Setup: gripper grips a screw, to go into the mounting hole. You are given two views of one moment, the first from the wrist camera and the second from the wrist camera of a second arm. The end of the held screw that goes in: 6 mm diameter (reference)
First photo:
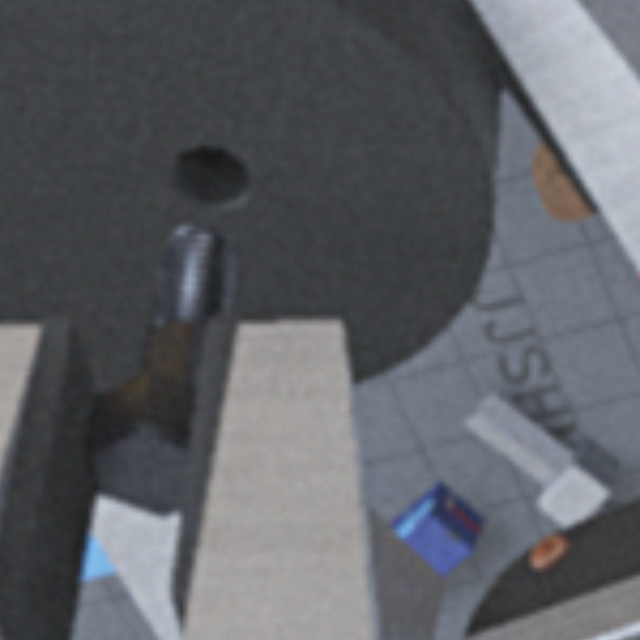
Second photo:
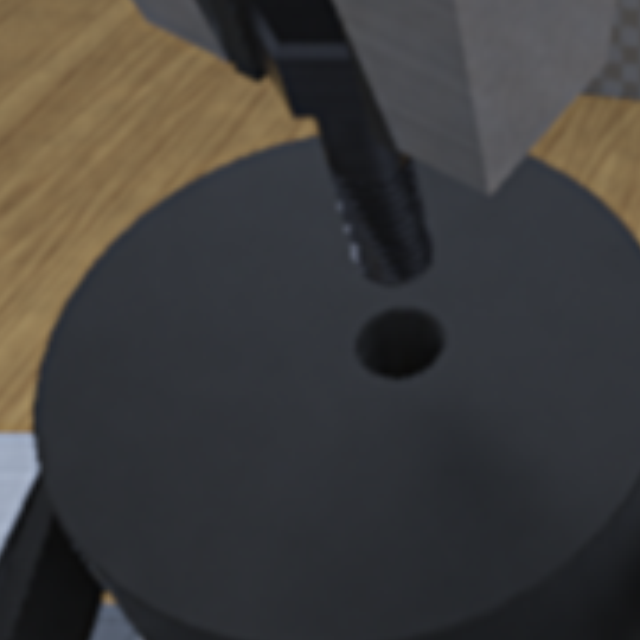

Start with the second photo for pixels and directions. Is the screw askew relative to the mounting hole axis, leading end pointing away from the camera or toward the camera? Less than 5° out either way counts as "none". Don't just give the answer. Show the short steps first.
If it were straight, the screw would be seen about 41° from end-on
It's seen about 43° from end-on
Its back end leans 43 - 41 = 2° away from the camera, so its leading end points toward the camera
Answer: none

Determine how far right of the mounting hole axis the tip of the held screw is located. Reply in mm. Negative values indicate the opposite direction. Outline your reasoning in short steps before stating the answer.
Leading end at (396, 258), mounting hole at (400, 343)
Gap along the axis ≈ 10.1 mm
Pushed straight in, it lands at (419, 338)
Its miss has a component of 19.3 px right
Scale that way ≈ 12.53 px/mm
Offset = 19.3 / 12.53 = 1.5 mm
Answer: 1.5
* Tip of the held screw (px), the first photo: (204, 250)
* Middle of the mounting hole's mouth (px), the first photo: (211, 178)
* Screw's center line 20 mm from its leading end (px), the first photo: (161, 431)
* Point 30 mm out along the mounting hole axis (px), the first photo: (159, 446)
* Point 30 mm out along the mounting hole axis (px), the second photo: (318, 69)
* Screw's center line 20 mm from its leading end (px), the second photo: (340, 54)
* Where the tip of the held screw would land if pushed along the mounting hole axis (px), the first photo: (220, 167)
